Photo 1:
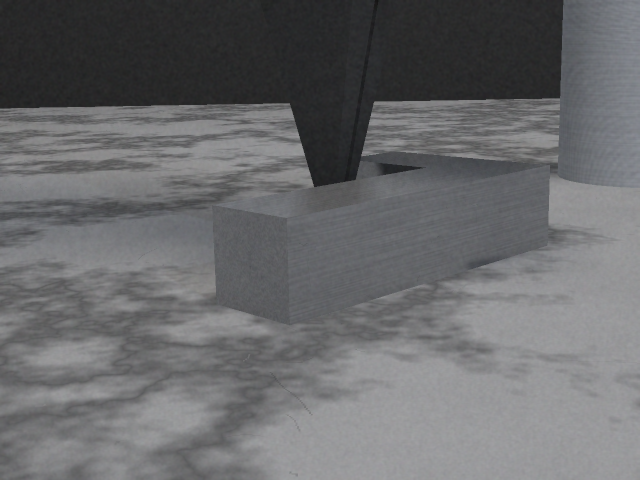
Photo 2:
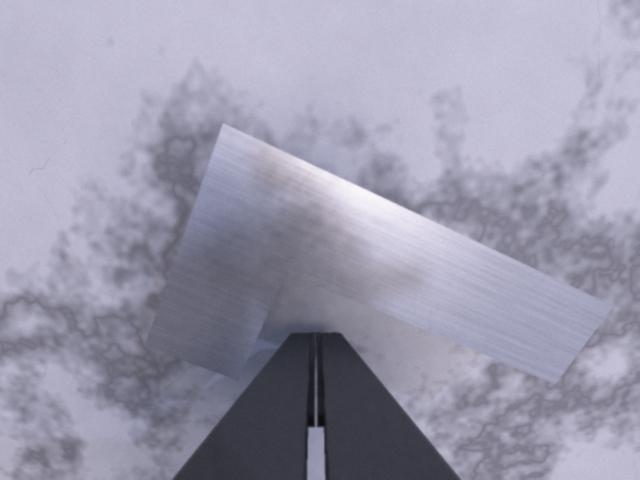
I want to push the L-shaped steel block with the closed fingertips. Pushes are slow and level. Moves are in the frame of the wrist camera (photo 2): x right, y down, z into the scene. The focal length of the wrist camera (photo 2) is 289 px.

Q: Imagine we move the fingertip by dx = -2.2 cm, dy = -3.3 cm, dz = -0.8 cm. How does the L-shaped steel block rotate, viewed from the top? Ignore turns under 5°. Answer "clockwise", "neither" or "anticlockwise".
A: clockwise
